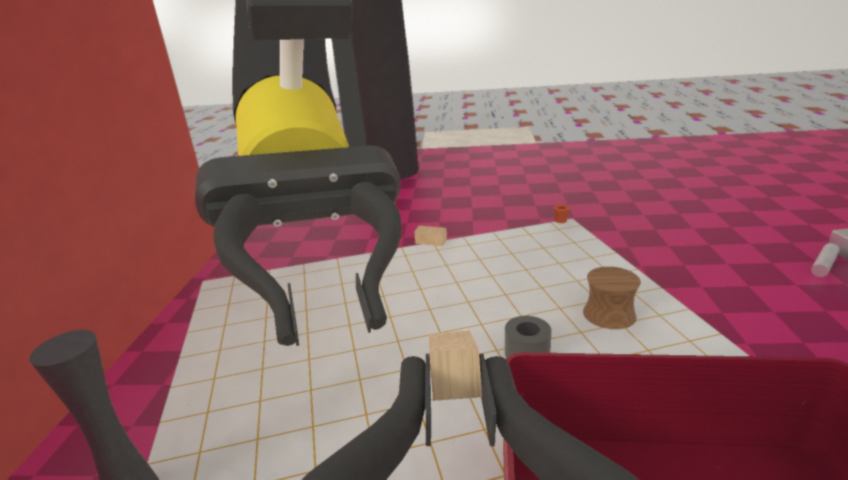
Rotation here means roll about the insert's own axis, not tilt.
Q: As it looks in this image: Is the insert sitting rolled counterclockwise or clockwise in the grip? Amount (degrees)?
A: counterclockwise, 4 degrees
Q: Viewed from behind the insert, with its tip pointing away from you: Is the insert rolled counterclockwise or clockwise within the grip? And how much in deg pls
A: counterclockwise, 4 degrees
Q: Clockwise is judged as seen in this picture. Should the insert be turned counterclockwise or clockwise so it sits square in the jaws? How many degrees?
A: clockwise, 4 degrees
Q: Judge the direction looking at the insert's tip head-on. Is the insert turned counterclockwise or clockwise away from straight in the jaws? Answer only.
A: clockwise
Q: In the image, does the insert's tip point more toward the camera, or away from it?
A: away
